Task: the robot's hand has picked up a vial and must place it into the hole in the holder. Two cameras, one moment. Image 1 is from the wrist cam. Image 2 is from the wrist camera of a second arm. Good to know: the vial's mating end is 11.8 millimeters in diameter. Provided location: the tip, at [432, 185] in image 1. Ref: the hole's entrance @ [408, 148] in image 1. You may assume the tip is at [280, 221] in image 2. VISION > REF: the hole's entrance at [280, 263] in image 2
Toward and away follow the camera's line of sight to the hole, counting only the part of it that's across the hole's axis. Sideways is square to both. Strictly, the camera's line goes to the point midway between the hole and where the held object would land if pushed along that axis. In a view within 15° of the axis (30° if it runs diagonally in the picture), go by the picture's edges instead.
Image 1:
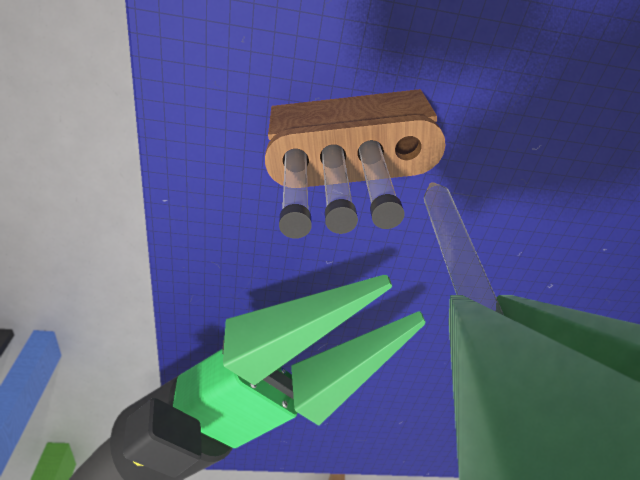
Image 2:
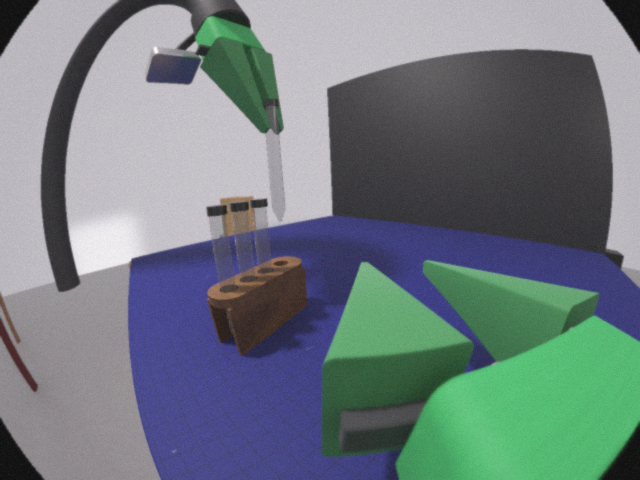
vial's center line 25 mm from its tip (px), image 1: [443, 214]
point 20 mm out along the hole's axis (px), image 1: [415, 166]
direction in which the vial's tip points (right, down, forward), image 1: [-0.01, -0.61, 0.79]
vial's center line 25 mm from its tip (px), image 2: [277, 192]
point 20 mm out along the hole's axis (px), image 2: [278, 241]
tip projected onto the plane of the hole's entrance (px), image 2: [283, 262]
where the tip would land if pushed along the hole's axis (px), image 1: [415, 148]

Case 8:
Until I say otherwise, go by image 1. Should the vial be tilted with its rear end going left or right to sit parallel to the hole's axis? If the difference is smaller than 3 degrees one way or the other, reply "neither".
neither

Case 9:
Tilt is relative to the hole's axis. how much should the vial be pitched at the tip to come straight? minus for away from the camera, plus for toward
+2°

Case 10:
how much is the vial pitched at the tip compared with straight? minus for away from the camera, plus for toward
-2°

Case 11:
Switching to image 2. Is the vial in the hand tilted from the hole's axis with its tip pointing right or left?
right

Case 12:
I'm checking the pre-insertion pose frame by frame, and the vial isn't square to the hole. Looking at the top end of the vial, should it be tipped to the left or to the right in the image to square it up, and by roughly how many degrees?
To the right, about 2°

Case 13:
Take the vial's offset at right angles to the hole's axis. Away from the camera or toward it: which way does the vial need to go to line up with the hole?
toward

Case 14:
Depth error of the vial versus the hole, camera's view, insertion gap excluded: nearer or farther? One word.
farther
